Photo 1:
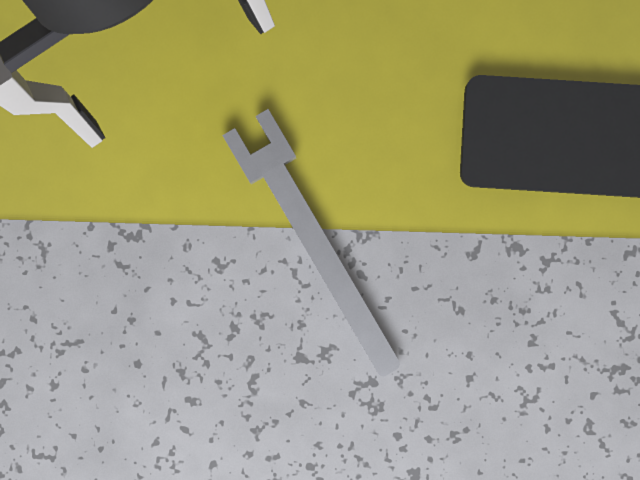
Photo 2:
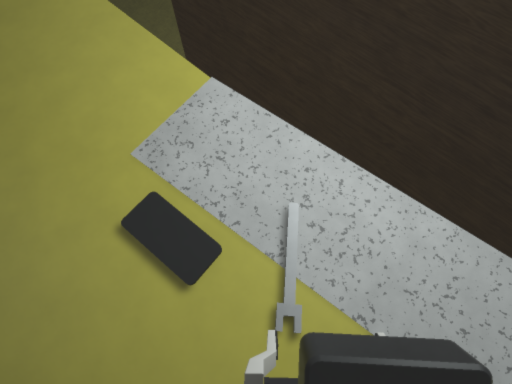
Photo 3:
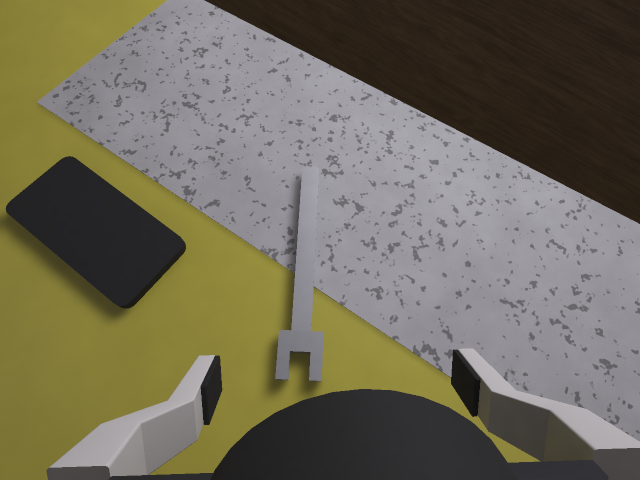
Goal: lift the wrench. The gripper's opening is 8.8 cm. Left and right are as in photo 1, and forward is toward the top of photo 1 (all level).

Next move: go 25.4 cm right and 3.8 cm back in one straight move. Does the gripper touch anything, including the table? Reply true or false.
false
